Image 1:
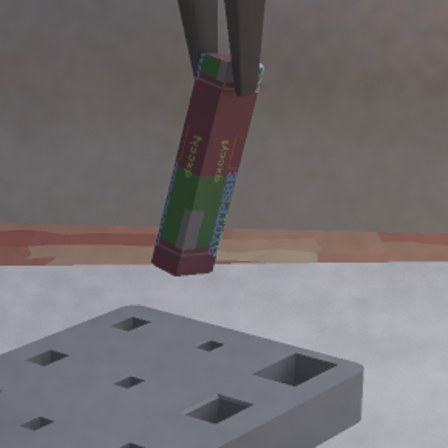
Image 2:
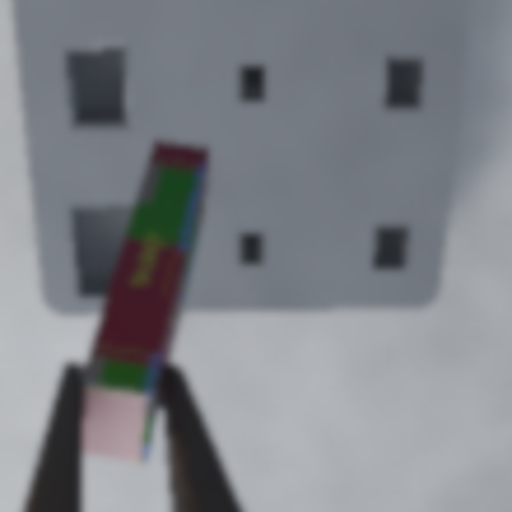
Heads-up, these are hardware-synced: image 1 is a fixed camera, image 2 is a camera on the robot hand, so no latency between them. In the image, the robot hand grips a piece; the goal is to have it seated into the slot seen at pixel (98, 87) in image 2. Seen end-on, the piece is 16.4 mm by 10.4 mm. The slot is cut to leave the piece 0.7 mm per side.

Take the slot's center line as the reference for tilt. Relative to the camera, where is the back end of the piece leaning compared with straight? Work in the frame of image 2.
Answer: Away from the camera

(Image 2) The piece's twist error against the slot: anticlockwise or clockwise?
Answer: The twist error is clockwise.

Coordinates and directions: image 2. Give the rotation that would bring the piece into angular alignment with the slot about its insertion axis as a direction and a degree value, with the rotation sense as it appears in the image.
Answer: anticlockwise 6 deg

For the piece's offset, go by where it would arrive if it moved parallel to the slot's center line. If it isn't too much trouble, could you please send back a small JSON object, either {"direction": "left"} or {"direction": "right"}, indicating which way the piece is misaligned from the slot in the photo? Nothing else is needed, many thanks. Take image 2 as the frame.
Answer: {"direction": "right"}

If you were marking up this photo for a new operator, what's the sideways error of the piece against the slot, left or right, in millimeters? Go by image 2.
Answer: Right, 17.3 mm

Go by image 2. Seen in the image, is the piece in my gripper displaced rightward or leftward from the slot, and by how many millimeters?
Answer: Rightward, 17.3 mm

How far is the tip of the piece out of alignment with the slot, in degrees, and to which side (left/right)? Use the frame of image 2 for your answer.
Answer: 9 degrees, right

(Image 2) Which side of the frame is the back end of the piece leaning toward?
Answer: Left

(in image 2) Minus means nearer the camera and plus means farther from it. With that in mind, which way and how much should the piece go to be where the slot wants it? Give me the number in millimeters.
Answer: -2.6 mm

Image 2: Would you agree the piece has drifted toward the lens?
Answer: No
